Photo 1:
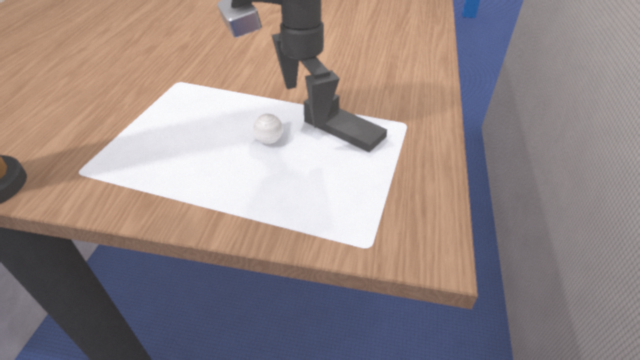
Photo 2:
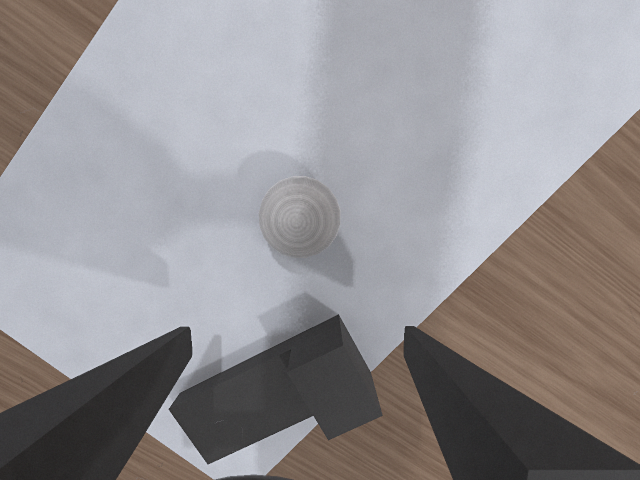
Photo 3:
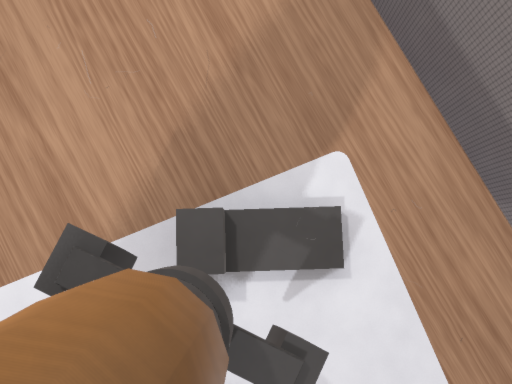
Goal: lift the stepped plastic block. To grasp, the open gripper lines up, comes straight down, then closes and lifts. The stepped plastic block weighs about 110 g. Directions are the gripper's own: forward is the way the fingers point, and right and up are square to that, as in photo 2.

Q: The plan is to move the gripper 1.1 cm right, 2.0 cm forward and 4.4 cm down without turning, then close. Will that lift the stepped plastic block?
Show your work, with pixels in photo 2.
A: Open fingertips: (233, 390) and (409, 390)
Their height above the table: 2.4 cm
Way in: clear.
The fingers overlap it by 1.3 cm from their tips.
Width at the pads: 4.5 cm
Once gripped, the pads press on it about 5° from head-on.
Weight: about 110 g
Center of mass: (289, 387), 3.2 cm horizontally from the middle of where it's gripped
The pads can hold that.
Answer: Yes.

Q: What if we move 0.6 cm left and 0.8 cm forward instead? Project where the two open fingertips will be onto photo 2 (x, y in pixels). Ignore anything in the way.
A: (187, 331) and (387, 331)

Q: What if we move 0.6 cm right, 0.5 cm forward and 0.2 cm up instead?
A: (207, 330) and (412, 330)

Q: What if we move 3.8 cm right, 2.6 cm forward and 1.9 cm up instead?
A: (277, 285) and (459, 285)

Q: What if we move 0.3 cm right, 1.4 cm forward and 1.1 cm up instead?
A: (208, 308) and (403, 307)
